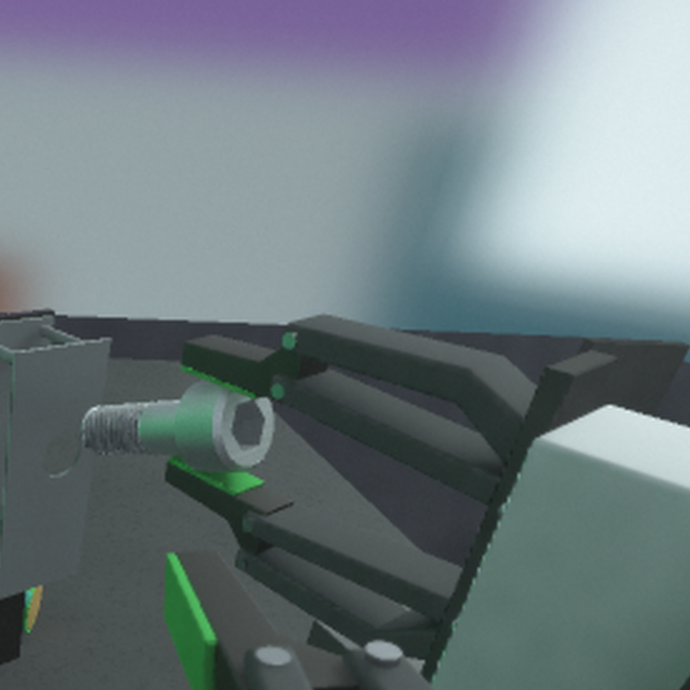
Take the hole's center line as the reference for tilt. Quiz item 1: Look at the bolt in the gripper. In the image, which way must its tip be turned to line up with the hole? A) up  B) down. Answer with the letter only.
A

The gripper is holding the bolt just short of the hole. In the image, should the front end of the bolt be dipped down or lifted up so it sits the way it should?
up

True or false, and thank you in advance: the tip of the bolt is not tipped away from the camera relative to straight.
False

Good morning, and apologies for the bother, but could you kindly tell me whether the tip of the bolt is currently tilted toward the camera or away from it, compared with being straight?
Away

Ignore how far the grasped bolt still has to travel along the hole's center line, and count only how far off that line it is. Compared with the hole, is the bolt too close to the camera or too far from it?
Too close

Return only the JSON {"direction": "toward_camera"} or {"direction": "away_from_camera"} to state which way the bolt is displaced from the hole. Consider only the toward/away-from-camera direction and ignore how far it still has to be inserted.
{"direction": "toward_camera"}

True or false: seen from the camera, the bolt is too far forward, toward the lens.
True

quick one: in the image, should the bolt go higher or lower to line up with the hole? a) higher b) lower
b

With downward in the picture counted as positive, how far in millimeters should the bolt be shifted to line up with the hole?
+15 mm

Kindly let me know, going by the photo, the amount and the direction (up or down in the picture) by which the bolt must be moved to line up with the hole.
Down, 15 mm
